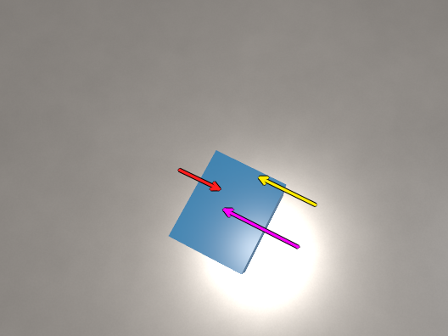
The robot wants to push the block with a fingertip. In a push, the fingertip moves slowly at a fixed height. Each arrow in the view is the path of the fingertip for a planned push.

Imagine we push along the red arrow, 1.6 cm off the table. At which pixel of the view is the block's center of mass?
[231, 214]

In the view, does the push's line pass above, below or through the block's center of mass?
Above it

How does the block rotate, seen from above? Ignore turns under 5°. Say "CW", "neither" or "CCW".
CW
